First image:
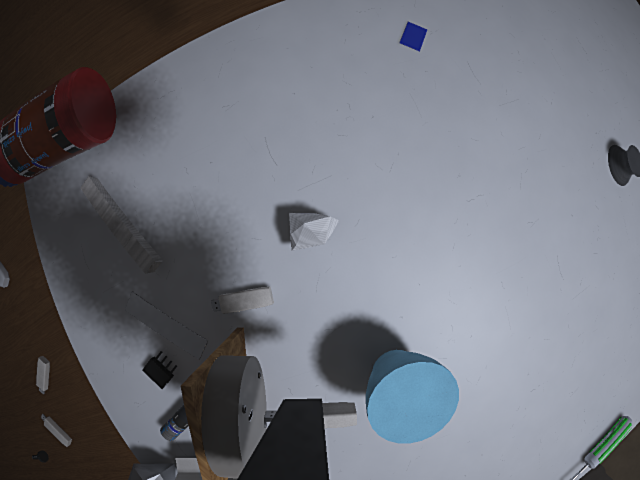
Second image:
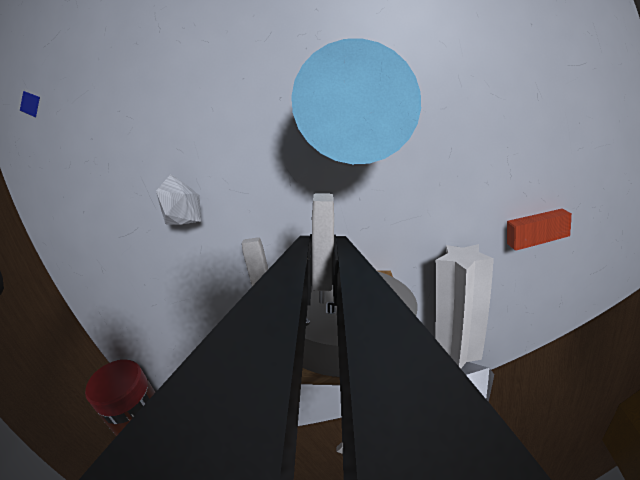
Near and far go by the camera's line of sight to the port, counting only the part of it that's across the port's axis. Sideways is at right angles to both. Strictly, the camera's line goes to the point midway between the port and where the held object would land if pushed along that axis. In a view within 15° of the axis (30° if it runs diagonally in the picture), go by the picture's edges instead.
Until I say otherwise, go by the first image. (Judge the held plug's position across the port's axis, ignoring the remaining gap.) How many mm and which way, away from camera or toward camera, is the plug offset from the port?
7.1 mm toward the camera.
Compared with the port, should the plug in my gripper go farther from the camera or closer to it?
It should go farther from the camera.
